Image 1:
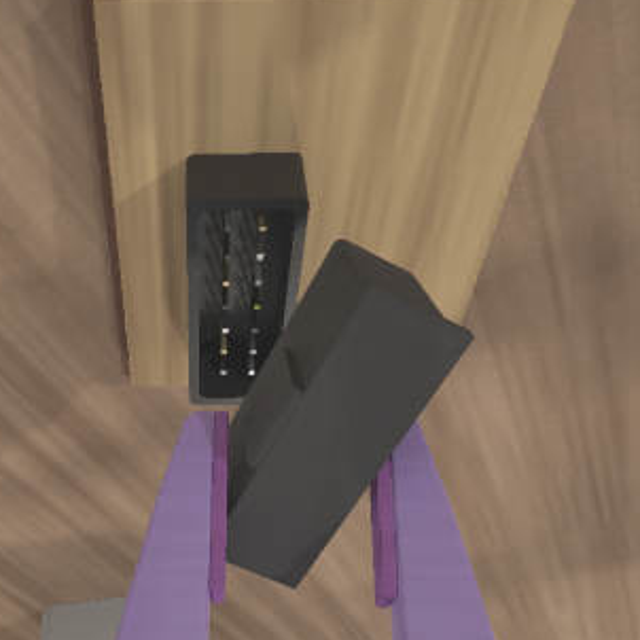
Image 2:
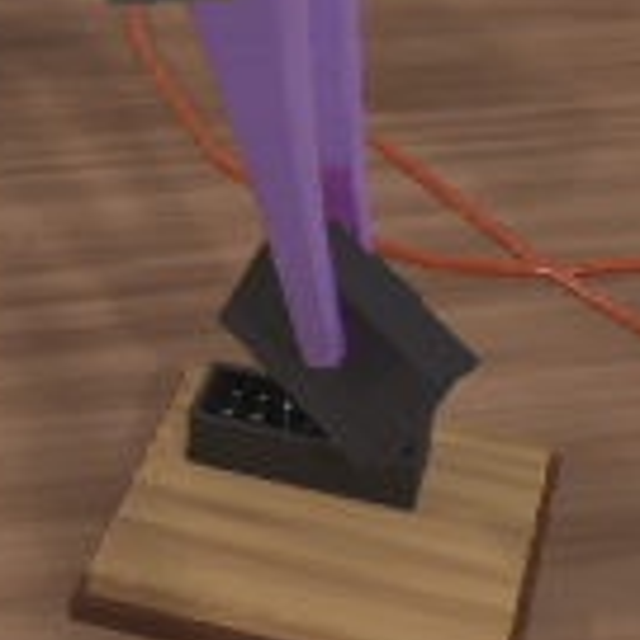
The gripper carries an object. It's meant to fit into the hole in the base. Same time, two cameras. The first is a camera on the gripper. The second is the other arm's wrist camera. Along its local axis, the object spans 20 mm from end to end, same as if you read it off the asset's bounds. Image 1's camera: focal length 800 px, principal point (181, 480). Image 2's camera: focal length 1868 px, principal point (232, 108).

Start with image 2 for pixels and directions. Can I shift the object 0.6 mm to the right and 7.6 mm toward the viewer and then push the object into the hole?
Not yet. That move goes the wrong way. Tilt the object's rear end 22° to the left and 4° away from the viewer, pivoting on its leading end. Turn it 26° anticlockwise, as seen from its rear end. Move the object 0.6 mm to the right and 7.6 mm away from the viewer. Then slide it straight in.
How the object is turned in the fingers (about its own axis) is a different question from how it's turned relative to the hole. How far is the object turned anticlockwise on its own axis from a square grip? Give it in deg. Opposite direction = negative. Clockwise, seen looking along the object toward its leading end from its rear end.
-27
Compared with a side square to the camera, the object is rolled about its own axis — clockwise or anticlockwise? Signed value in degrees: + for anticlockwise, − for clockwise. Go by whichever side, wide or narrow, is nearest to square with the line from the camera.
-19
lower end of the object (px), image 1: (307, 373)
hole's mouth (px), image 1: (241, 315)
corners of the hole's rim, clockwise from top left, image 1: (198, 210), (296, 208), (275, 397), (199, 398)
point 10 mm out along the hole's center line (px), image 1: (244, 369)
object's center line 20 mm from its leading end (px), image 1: (328, 453)
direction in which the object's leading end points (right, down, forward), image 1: [0.02, -0.53, 0.85]
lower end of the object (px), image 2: (310, 383)
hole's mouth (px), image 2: (312, 411)
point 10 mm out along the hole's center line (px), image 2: (316, 360)
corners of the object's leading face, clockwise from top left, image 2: (213, 318), (259, 297), (408, 449), (365, 476)
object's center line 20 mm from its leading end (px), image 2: (371, 290)
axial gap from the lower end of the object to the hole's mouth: 11.6 mm
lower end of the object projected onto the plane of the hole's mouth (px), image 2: (305, 443)
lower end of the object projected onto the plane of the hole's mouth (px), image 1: (299, 309)
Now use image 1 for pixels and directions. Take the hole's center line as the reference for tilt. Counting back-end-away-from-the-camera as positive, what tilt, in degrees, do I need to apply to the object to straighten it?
22 degrees
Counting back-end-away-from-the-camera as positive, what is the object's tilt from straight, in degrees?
-22 degrees
